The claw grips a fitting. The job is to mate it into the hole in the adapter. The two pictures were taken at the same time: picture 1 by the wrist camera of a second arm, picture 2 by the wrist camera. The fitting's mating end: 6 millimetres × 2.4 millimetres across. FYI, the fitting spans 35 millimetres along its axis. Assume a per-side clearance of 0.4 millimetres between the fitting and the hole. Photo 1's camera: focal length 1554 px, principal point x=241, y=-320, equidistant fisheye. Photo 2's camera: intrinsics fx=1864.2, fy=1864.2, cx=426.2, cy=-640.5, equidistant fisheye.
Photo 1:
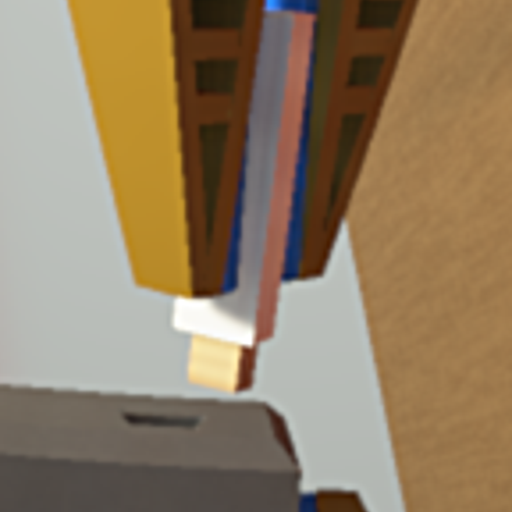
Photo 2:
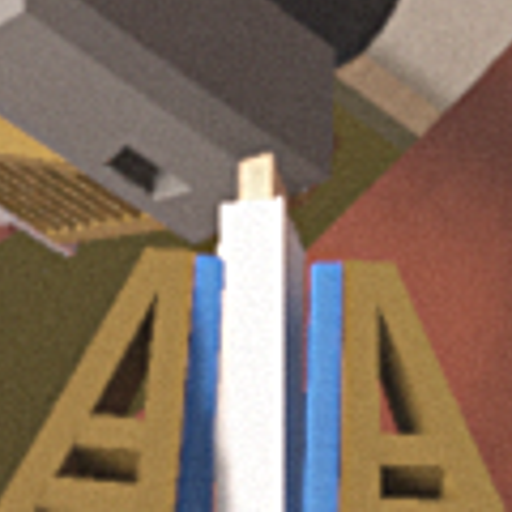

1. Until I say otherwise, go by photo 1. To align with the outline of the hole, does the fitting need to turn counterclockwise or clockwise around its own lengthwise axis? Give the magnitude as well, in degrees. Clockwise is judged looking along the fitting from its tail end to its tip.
Counterclockwise, 29.9°
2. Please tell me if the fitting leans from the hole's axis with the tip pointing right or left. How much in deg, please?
Left, 3.1°
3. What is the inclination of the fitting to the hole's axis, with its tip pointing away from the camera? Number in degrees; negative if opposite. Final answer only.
-0.1
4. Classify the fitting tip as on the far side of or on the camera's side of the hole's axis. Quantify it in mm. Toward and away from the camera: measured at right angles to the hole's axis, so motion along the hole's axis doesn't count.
Far side, 8.6 mm
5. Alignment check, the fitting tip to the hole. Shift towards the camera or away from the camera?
Towards
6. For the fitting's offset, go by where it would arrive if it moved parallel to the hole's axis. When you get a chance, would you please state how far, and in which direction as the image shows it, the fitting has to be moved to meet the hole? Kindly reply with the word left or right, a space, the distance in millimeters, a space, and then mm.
left 4.5 mm
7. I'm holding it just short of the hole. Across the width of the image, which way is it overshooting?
To the right.
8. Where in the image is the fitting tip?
x=216, y=384
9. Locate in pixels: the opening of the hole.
x=162, y=420
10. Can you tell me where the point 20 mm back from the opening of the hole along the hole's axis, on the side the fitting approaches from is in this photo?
x=178, y=193
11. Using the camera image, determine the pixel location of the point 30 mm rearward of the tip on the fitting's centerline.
x=258, y=60
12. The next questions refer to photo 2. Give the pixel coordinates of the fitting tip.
x=264, y=176
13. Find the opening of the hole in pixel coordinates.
x=143, y=175
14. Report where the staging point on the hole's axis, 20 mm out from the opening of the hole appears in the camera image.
x=119, y=390
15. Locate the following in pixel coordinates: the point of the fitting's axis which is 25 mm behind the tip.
x=262, y=462
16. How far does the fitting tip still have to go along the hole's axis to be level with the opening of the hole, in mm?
1.0 mm
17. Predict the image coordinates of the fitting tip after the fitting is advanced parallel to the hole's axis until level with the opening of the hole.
x=265, y=166
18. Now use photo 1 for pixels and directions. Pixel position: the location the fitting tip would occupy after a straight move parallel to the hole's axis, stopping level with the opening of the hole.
x=216, y=395
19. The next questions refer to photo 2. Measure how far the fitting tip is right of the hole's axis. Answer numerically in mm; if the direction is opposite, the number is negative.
9.3
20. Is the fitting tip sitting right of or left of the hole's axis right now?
Right
